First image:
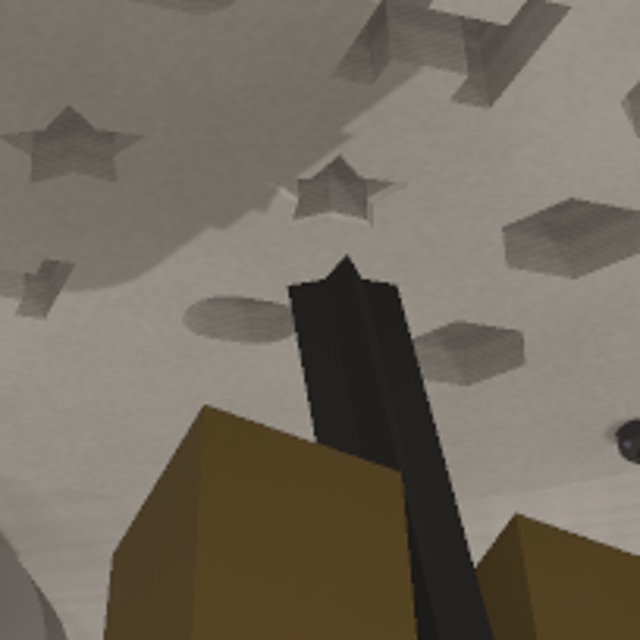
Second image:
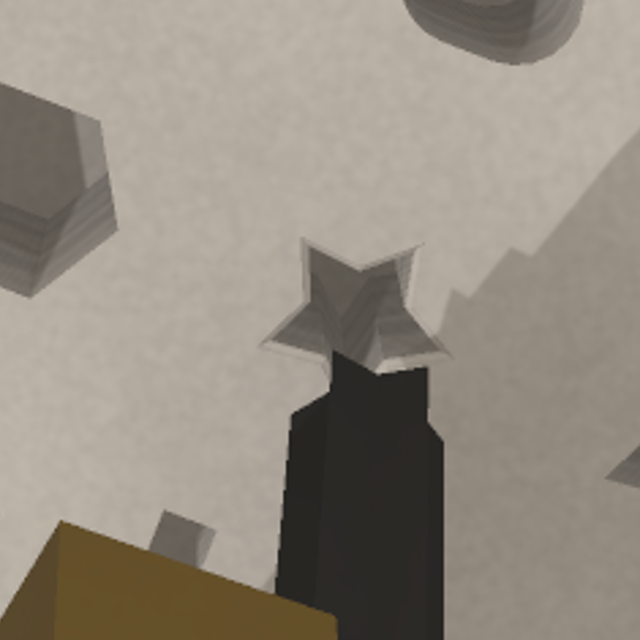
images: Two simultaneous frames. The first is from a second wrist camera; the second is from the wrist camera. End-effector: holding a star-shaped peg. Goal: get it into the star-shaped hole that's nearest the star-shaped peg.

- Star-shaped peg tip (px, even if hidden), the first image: (338, 293)
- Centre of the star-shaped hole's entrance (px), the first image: (334, 196)
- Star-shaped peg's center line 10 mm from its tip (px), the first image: (365, 412)
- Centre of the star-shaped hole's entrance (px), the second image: (357, 322)
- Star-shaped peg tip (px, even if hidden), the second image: (371, 401)
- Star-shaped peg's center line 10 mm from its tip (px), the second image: (363, 562)
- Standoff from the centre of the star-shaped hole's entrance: 7.8 mm
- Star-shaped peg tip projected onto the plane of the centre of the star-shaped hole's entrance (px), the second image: (360, 334)
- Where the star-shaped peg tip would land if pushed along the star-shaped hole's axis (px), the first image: (332, 191)
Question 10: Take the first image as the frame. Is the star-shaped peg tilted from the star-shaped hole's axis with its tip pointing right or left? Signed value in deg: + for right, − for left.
-7
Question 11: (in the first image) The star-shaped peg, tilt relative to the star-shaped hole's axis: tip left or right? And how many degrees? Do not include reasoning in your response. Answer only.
Left, 7°
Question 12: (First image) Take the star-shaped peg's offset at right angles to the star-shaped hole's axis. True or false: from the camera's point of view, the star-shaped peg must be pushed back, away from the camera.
True
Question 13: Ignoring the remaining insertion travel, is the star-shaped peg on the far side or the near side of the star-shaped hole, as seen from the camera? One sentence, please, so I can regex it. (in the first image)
It is on the near side.
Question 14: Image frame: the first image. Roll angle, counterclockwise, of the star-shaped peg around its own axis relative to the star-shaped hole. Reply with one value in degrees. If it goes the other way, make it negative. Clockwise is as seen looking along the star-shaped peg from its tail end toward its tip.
-5
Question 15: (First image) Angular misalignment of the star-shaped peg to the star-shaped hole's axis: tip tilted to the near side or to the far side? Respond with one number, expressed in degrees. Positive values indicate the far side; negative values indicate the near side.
17
